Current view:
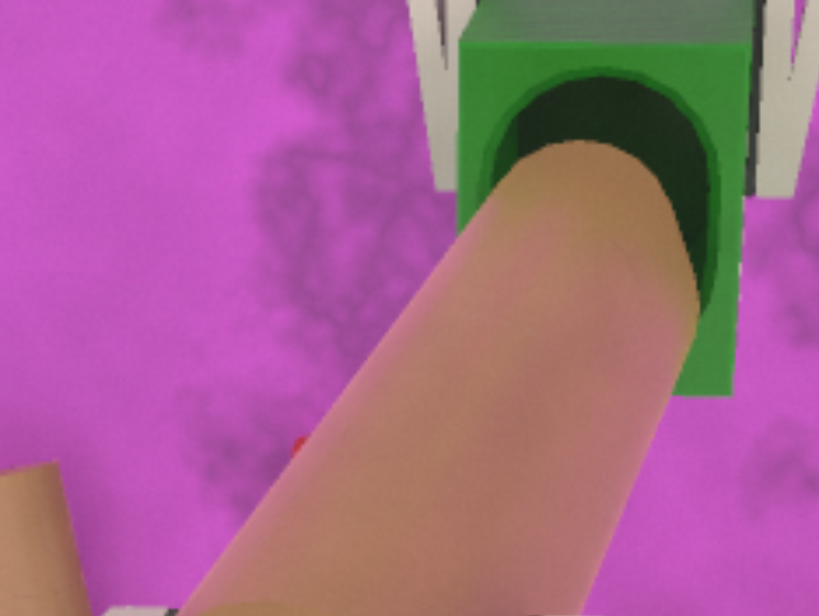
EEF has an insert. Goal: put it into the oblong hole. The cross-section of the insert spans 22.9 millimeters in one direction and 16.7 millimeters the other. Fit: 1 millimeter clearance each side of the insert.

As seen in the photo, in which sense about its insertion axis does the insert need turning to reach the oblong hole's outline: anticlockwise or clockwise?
clockwise
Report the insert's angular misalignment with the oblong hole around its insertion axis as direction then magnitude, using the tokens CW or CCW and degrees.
CCW 21
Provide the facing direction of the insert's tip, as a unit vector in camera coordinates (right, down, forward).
[0.25, -0.46, 0.86]
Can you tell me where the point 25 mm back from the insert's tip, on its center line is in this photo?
[541, 361]
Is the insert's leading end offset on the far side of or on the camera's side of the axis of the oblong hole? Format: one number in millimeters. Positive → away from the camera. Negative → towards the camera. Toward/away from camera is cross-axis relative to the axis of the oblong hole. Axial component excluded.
3.8
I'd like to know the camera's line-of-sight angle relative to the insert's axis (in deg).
18
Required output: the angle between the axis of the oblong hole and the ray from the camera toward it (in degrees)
16
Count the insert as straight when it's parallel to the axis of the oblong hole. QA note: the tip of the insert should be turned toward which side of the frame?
Left
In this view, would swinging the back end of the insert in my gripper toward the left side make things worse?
Yes
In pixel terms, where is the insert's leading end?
[591, 271]
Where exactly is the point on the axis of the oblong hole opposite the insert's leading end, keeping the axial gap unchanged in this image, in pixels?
[597, 228]
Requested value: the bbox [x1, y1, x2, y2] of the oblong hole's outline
[489, 80, 708, 362]
